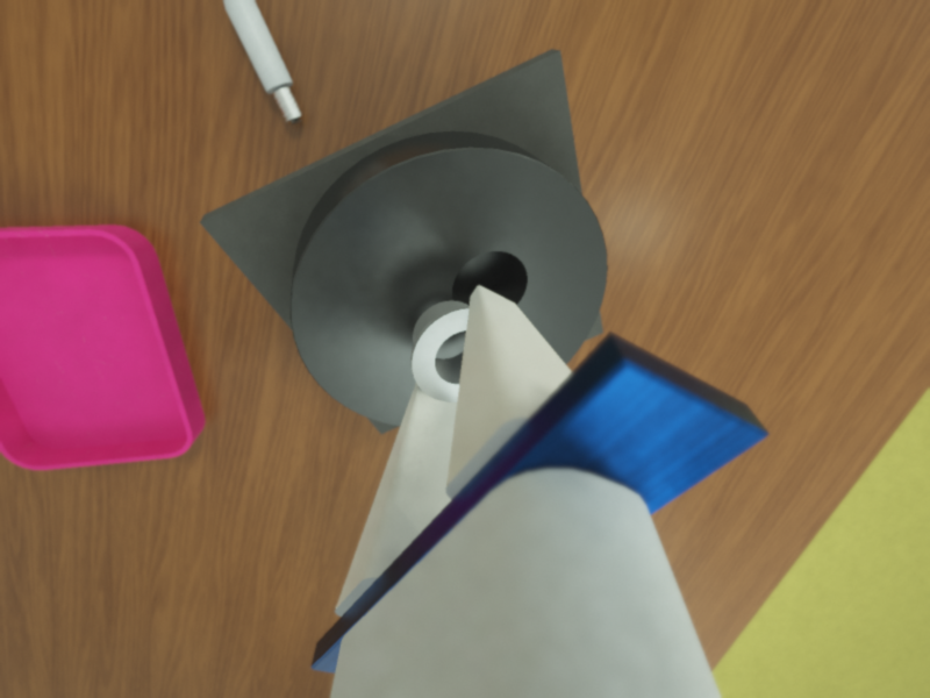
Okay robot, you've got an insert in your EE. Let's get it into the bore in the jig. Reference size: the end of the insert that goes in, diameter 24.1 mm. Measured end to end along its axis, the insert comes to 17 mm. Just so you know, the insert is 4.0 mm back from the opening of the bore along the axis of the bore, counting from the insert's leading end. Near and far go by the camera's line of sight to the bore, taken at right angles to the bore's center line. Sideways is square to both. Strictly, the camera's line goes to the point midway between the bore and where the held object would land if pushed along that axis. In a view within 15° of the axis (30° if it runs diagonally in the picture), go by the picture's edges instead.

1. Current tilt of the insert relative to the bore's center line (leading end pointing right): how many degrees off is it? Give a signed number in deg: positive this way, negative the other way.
-8
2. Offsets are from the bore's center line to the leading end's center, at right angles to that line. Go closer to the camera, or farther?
Closer.
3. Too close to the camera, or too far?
Too far.
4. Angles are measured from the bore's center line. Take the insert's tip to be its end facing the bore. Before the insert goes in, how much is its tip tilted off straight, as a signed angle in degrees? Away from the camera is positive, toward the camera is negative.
+7°
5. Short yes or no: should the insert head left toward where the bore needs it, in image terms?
No
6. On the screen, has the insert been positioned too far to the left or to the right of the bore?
It has been positioned too far to the left.
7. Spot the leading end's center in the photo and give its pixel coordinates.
[447, 334]
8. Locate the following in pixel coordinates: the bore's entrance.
[490, 287]
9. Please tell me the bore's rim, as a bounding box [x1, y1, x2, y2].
[452, 251, 527, 320]
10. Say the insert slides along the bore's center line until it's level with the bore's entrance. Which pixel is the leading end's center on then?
[444, 327]
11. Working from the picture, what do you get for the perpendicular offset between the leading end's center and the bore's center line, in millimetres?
20.8 mm
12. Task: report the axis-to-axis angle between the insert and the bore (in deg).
11 deg
